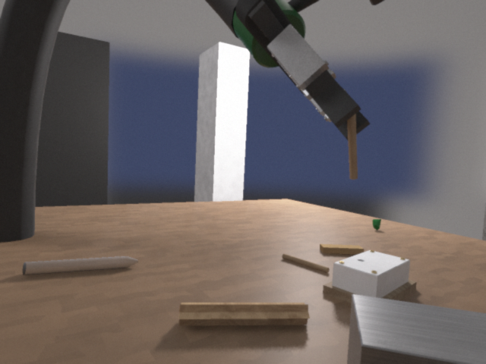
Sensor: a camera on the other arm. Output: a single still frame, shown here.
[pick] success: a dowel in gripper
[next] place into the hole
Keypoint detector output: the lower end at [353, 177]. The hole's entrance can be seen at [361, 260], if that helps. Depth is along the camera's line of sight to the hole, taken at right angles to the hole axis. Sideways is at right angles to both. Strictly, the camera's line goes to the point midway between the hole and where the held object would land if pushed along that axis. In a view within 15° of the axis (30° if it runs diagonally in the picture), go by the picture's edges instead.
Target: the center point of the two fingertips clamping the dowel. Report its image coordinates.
[352, 124]
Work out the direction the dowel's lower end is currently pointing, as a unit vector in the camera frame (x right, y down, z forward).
[0.18, 0.89, 0.41]
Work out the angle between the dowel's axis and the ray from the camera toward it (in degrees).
64°
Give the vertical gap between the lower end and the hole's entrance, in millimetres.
83 mm
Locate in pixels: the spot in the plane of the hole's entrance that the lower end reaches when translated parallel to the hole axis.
[347, 272]
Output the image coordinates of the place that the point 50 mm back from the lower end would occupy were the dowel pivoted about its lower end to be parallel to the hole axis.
[358, 119]
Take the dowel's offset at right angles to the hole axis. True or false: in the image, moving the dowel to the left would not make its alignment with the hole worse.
False
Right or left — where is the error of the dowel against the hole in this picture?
Left
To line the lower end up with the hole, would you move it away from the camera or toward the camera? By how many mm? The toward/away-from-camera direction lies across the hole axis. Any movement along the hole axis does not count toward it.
Hard to tell from this view: somewhere between 37 mm away and 52 mm away. A closer look or another angle would help.
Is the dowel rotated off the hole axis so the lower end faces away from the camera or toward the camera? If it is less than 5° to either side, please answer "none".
Away
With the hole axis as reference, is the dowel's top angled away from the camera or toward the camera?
Toward
